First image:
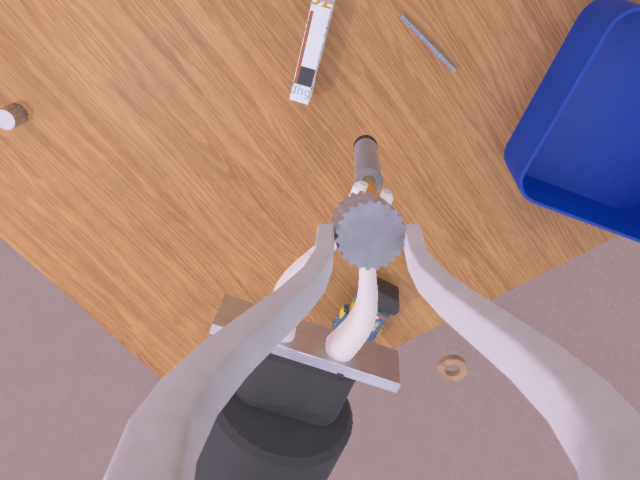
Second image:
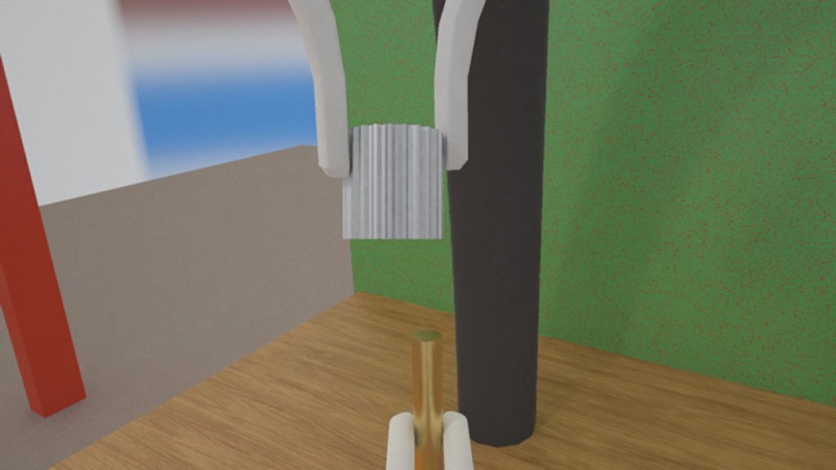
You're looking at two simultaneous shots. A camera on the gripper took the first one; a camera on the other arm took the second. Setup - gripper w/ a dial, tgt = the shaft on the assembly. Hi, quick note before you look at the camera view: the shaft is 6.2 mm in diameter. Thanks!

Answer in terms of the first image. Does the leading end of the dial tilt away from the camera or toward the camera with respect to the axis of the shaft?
away
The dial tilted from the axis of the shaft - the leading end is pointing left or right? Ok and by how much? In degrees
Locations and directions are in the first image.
left, 6.7°
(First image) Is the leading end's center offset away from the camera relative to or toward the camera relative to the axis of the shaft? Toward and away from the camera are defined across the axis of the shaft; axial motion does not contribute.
toward
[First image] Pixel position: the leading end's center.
(362, 222)
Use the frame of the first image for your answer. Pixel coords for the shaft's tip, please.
(372, 221)
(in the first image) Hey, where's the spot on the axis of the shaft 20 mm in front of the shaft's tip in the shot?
(374, 245)
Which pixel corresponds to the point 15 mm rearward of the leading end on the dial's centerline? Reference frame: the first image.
(368, 231)
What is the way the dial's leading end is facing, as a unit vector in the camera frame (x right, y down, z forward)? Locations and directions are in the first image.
[-0.04, -0.21, 0.98]
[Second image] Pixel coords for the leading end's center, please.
(393, 238)
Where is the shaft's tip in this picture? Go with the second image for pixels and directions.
(426, 335)
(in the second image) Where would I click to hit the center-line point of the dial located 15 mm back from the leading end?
(393, 164)
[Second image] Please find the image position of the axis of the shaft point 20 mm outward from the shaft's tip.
(424, 237)
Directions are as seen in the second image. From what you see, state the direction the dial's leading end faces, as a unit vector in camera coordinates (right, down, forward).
[0.00, 1.00, -0.01]
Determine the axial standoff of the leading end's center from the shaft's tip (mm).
18.6 mm
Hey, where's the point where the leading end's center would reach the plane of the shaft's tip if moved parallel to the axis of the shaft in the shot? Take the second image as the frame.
(396, 326)
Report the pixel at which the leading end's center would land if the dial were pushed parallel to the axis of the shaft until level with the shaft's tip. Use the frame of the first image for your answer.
(361, 201)
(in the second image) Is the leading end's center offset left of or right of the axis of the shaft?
left
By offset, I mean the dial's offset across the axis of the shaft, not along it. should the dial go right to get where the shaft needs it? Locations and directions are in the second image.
yes
